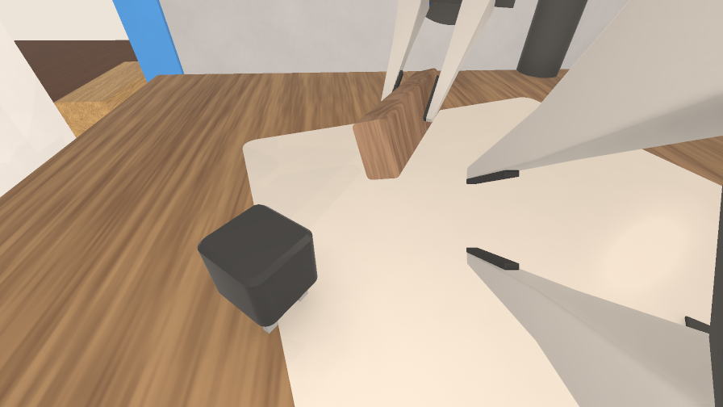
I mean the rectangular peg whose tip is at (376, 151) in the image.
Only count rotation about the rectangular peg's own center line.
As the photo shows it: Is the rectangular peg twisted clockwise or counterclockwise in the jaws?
Counterclockwise
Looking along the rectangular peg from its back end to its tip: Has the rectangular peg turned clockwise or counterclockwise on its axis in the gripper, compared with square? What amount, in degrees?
20 degrees clockwise
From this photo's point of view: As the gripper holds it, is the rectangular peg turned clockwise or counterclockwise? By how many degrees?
20 degrees counterclockwise
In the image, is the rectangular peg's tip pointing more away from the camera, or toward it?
Toward
